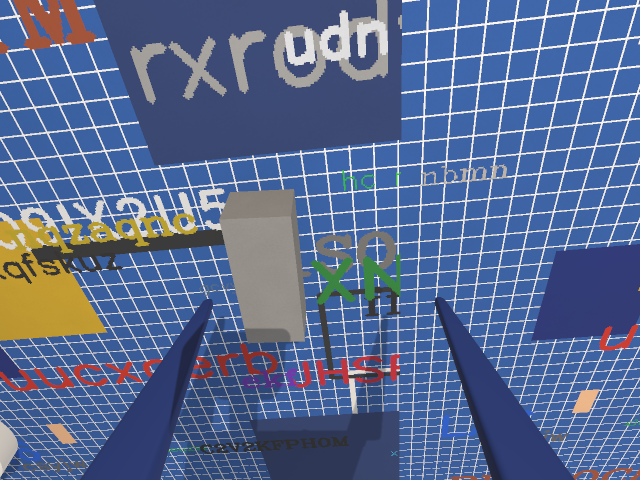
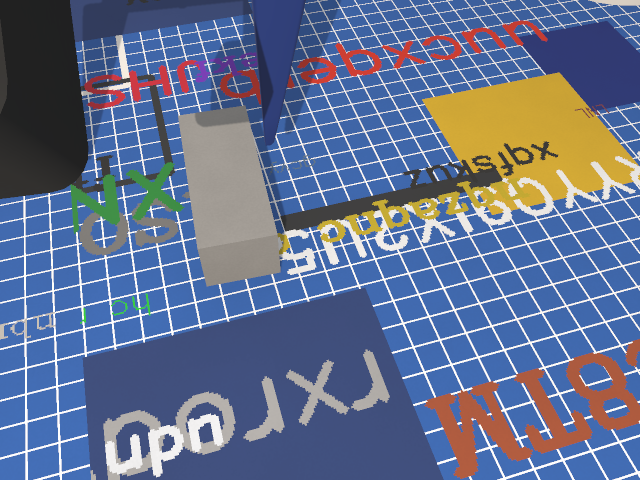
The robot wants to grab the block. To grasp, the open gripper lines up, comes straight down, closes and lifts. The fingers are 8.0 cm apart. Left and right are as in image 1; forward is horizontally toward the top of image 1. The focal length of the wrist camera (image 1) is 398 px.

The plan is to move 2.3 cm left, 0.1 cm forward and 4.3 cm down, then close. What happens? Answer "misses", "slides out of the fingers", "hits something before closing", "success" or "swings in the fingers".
success
